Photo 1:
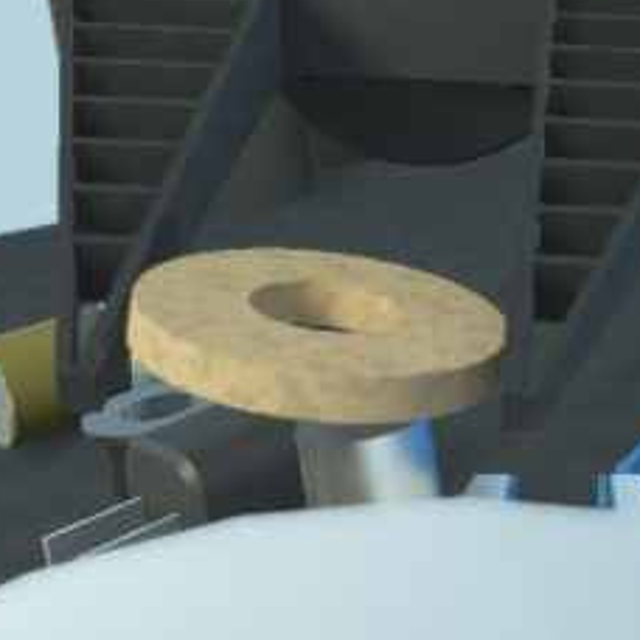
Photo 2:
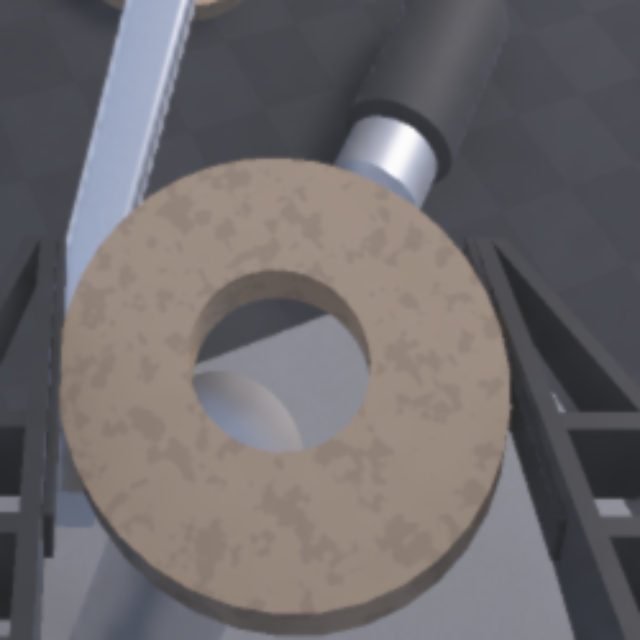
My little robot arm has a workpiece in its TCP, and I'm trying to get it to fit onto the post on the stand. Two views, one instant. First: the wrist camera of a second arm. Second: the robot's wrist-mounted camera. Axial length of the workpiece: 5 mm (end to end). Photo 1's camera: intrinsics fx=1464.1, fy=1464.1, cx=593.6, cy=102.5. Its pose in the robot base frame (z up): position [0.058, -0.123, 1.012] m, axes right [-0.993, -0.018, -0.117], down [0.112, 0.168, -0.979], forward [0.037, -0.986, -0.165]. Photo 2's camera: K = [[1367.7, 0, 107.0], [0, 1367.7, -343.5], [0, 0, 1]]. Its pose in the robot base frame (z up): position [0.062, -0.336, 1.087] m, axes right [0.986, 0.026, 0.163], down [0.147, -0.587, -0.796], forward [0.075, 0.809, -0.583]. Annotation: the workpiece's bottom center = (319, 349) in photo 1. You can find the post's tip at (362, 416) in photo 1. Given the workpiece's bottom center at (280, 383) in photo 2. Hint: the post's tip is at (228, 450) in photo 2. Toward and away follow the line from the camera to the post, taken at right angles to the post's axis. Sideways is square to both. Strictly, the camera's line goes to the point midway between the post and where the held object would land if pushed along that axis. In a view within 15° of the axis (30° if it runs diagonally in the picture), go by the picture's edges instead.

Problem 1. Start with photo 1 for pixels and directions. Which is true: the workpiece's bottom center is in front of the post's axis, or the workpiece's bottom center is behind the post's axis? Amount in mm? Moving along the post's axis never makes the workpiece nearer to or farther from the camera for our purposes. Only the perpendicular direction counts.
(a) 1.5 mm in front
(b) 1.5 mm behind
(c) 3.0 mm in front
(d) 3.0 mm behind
a
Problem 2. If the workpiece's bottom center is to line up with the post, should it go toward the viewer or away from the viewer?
Away
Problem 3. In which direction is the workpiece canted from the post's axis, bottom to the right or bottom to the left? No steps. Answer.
Left
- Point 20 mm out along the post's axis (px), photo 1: (336, 241)
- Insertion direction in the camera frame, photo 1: [0.12, 0.98, 0.17]
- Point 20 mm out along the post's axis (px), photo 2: (278, 343)
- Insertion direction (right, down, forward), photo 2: [-0.16, 0.80, 0.58]
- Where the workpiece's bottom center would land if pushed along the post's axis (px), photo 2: (258, 428)
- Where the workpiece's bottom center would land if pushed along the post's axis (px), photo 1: (331, 427)
